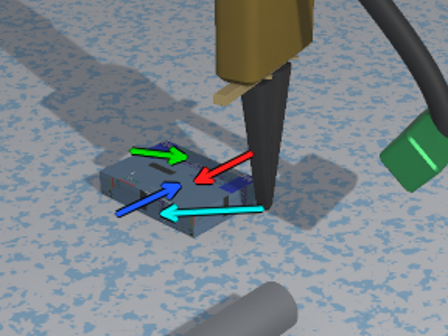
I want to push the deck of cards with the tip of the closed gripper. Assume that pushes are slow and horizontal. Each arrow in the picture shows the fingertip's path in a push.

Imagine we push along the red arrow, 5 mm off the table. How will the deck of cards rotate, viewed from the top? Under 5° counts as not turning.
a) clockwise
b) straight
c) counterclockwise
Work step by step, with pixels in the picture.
The push goes from (250, 153) to (197, 180).
In the picture, it goes mostly left.
The center of mass is at (179, 186). Projected to the push's height, it's at (179, 191).
The push's line passes through the center of mass.
Pushing left, through the center of mass, slides it with almost no turn.
Answer: b
